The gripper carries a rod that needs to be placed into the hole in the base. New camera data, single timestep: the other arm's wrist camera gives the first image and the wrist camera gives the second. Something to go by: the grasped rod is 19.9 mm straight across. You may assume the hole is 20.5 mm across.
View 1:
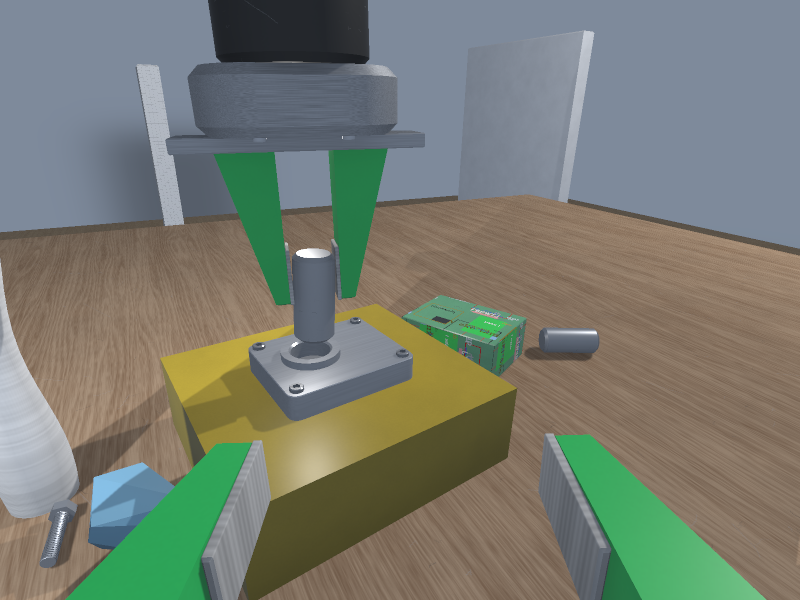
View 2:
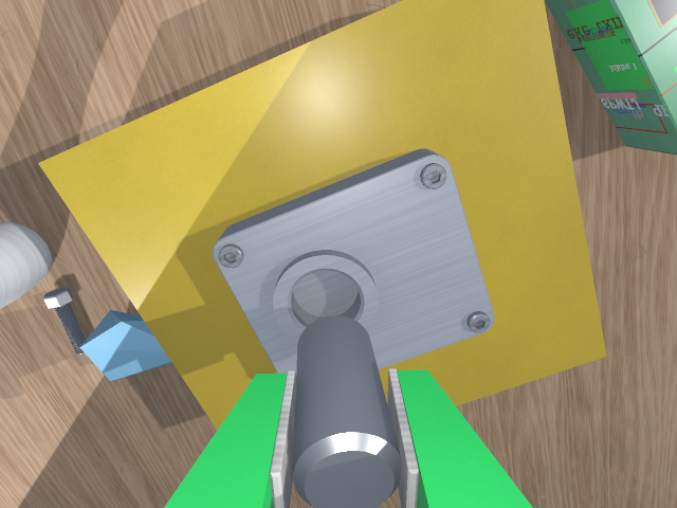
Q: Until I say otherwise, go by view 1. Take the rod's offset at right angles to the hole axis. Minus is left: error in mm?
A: 2.4 mm
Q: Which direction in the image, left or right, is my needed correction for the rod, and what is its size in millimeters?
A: Left, 2.4 mm
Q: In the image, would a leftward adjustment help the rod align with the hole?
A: Yes
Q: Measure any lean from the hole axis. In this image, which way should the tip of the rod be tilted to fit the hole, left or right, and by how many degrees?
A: Right, 2.2 degrees
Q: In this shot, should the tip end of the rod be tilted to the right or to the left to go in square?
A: It should be tilted to the right.
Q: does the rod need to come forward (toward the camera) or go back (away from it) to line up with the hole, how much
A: back, 6.7 mm
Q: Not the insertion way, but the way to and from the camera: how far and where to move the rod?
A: 6.7 mm farther from the camera
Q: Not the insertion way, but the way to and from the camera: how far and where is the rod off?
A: 6.7 mm too close to the camera
